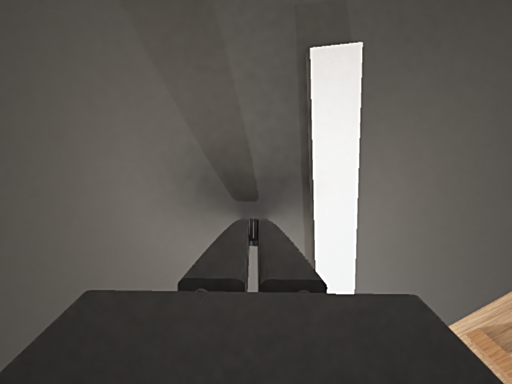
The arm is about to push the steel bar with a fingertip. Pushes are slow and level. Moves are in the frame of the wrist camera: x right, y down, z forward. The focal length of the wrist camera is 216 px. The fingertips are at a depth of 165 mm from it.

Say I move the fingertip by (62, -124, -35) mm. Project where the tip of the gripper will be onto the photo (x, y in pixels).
(356, 22)

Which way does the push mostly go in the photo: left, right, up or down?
up

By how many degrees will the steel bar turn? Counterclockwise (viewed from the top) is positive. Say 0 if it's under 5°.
-12

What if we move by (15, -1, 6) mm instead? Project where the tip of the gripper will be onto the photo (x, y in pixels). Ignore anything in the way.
(272, 218)
